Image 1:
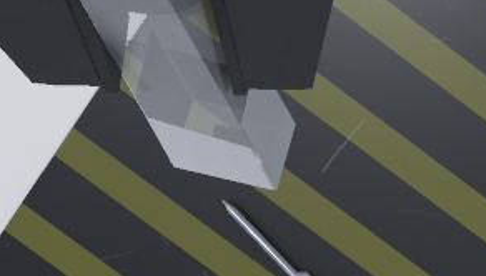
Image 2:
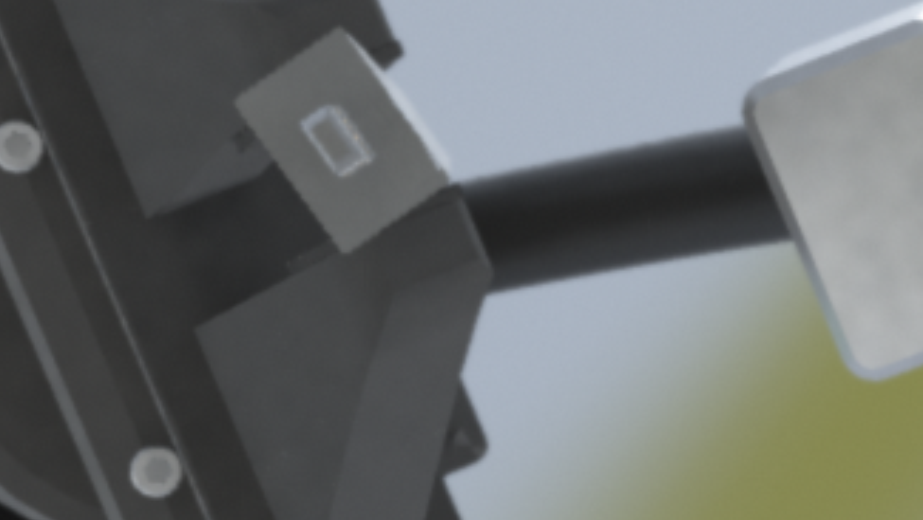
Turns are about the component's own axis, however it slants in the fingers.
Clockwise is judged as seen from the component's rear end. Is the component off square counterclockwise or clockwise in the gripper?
clockwise

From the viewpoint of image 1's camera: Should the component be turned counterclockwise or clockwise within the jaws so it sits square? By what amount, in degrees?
counterclockwise, 13°

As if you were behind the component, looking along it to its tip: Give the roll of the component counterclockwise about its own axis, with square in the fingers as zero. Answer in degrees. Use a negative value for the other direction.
-13

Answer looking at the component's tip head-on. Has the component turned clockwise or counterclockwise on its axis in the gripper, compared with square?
counterclockwise
